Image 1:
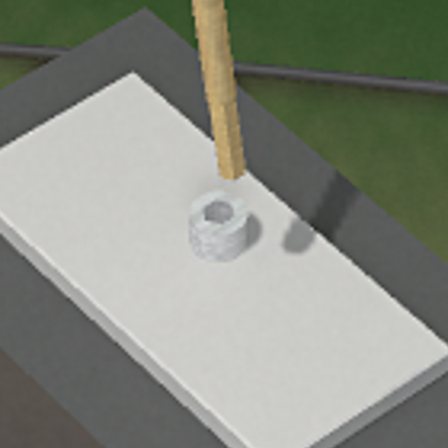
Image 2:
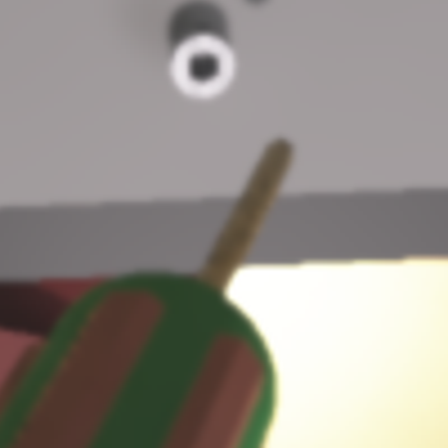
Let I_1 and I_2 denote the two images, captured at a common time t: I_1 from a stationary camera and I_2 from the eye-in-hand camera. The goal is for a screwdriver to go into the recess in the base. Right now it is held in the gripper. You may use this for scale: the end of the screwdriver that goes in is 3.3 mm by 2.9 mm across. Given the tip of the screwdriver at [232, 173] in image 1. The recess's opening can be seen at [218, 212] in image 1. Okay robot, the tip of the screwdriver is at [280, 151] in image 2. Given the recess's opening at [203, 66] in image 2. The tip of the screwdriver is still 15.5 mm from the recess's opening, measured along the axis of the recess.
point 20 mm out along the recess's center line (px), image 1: [220, 89]
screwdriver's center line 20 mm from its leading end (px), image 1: [210, 18]
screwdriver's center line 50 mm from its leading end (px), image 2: [186, 335]
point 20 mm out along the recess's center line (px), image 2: [213, 128]
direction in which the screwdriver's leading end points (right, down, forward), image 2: [0.26, -0.53, 0.81]
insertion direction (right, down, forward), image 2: [0.02, -0.56, 0.83]
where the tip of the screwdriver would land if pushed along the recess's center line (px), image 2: [269, 103]
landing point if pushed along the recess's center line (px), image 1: [230, 266]

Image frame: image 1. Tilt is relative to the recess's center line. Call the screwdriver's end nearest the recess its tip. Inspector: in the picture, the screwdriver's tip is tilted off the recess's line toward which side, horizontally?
Right

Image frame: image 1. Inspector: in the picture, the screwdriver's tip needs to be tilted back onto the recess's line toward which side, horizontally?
Left

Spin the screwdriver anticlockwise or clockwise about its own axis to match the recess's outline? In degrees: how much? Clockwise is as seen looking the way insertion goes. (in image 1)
Unclear from this view: somewhere between 30° clockwise and 6° anticlockwise. I'd look again from closer, or from another side.

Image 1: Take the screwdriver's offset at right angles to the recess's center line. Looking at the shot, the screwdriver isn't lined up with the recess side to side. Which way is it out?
Right

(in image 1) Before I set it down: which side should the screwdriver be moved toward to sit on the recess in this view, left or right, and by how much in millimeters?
Left, 1.5 millimeters

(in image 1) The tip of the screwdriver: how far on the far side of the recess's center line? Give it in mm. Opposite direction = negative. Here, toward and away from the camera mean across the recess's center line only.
-8.5

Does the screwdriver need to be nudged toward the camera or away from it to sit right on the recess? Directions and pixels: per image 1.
Away from it

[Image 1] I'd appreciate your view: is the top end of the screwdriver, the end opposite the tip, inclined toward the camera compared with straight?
No

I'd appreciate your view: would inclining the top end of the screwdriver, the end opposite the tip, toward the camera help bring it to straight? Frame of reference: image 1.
Yes

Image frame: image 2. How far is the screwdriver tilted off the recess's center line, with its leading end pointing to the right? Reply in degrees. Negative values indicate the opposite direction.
13

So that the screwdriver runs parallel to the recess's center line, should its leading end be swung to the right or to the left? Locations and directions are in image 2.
left
